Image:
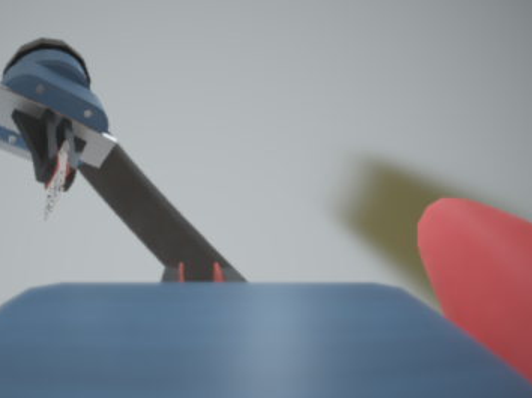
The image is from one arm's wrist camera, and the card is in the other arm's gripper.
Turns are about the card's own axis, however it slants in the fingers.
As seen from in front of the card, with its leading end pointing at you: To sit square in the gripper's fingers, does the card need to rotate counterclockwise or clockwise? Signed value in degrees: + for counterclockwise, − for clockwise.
-9
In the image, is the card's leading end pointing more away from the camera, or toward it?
toward
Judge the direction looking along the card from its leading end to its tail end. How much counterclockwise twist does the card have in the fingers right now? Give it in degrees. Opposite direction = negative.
+9
